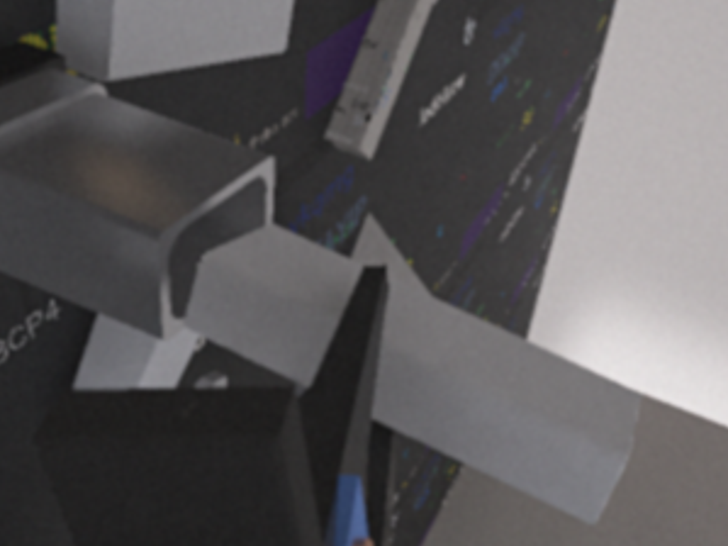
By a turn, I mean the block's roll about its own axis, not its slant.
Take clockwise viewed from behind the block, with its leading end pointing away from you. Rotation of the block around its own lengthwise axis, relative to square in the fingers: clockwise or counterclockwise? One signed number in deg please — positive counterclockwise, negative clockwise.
-16
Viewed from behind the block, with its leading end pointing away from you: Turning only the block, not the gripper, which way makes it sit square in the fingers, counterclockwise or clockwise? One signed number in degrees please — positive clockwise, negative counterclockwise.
-16
